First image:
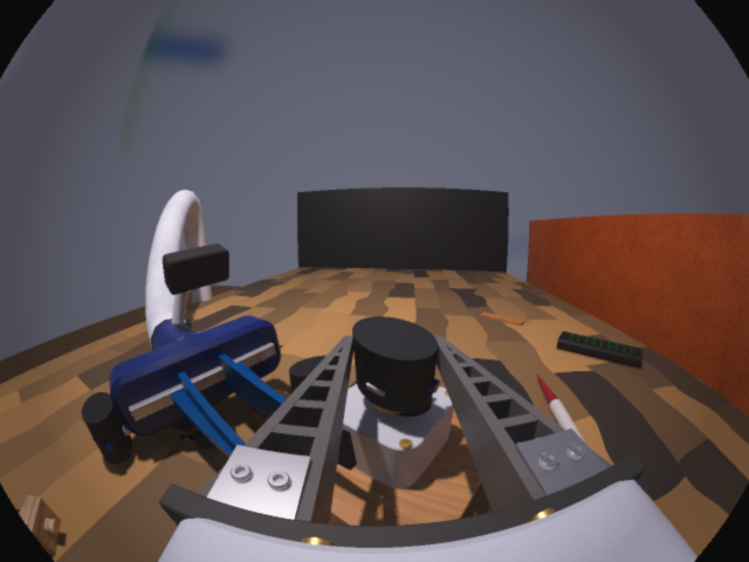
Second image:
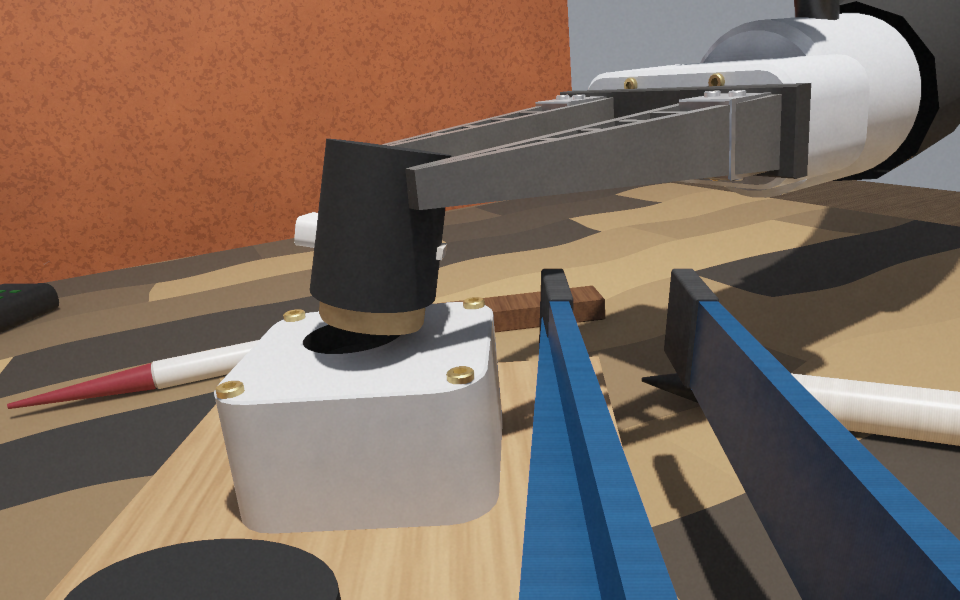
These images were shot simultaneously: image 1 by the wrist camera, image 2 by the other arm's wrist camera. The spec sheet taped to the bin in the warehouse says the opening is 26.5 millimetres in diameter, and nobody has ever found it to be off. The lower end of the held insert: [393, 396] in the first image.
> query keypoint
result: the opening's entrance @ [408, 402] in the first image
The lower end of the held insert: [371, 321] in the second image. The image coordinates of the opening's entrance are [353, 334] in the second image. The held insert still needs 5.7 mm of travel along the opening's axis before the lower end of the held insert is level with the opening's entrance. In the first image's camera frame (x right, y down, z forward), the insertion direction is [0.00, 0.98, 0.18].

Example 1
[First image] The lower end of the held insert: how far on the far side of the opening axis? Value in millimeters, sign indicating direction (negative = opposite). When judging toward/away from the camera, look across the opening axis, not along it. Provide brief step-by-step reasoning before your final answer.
The first image: tip at [393, 396], opening at [408, 402]
The second image: tip at [371, 321], opening at [353, 334]
Let g be the gap along the axis, d the offset away from the first image's camera, and s the offset to the right in the first image
s ≈ -9.2 mm
In the first image it looks 2.9 mm out along the axis: 0.8 g + 0.59 d + 0.02 s = 2.9
In the second image it looks 4.8 mm across the axis (right is positive): -0.96 d - 0.27 s = 4.8
Solving: g = 5.6 mm, d = -2.4 mm
Answer: -2.4
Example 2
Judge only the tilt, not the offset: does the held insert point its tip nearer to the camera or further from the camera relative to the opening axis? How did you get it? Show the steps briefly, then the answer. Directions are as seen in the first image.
Tip at [393, 396]
30 mm back along its center line: [393, 357]
If it were straight, that would be at [394, 349]
The difference has a component of 6.4 px nearer to the camera
At about 0.86 px/mm, that's 6.4 / 0.86 = 7.4 mm
Its top leans asin(7.4 / 30) = 14° that way, so its tip points further from the camera
Answer: further
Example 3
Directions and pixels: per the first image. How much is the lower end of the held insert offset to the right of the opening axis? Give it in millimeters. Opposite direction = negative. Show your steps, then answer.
Tip at [393, 396], opening at [408, 402]
Gap along the axis ≈ 5.7 mm
Pushed straight in, it lands at [392, 404]
Its miss has a component of 16.0 px to the left
Scale that way ≈ 1.74 px/mm
Offset = 16.0 / 1.74 = 9.2 mm
Answer: -9.2
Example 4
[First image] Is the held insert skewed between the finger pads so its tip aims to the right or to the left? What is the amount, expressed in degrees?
right, 2°
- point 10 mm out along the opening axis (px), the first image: [409, 388]
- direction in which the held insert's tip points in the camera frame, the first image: [0.04, 0.91, 0.41]
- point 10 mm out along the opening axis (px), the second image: [348, 298]
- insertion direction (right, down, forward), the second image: [0.09, 0.95, 0.30]
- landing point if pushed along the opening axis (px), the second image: [374, 342]
